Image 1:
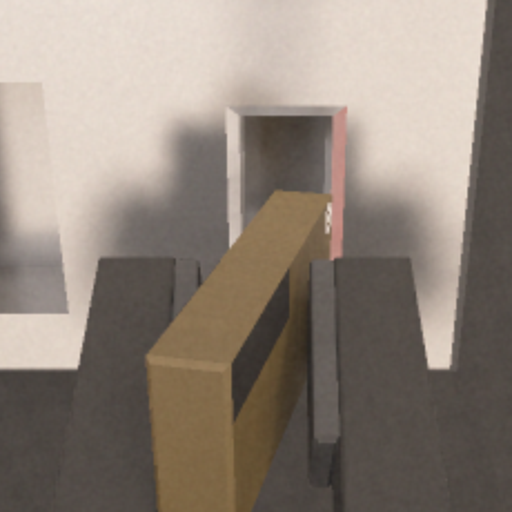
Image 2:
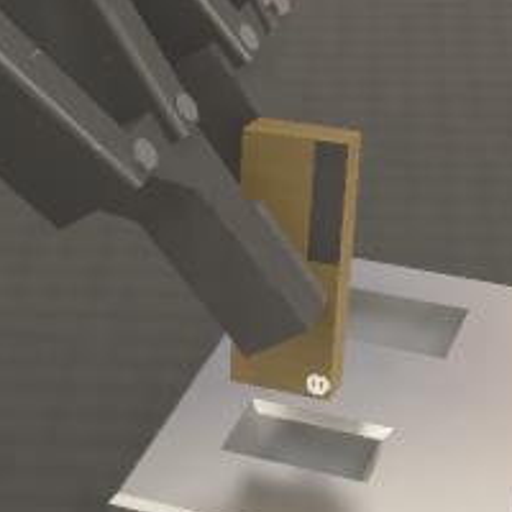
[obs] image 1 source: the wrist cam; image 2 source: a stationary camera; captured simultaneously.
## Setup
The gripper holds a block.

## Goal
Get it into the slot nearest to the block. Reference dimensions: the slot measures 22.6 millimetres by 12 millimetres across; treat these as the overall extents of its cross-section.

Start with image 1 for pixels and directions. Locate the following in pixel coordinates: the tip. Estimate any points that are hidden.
[303, 260]

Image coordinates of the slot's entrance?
[285, 204]

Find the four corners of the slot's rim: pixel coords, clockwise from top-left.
[238, 118], [333, 118], [329, 284], [241, 284]

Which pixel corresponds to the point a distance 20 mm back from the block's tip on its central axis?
[263, 330]

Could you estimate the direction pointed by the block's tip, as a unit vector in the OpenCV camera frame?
[0.23, -0.45, 0.86]

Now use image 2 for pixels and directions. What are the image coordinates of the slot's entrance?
[307, 439]

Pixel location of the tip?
[285, 384]

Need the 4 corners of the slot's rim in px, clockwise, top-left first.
[257, 405], [381, 432], [360, 475], [232, 445]

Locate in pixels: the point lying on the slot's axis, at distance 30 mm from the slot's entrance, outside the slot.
[307, 291]

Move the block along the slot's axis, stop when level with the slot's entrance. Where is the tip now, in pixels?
[285, 442]

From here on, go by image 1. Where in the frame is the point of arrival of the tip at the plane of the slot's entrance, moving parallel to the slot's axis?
[301, 227]

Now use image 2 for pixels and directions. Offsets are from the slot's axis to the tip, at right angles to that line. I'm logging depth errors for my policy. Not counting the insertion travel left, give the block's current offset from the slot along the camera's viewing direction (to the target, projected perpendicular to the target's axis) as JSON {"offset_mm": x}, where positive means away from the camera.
{"offset_mm": -1}

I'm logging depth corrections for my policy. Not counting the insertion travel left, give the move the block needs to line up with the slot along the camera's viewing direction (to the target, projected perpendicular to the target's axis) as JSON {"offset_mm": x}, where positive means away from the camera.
{"offset_mm": 1}

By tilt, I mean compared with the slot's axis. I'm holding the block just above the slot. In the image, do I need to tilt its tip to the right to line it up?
Yes

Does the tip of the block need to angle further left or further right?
Further right

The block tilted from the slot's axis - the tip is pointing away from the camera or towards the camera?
Towards

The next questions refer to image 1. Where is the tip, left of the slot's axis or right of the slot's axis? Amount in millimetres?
2 mm right
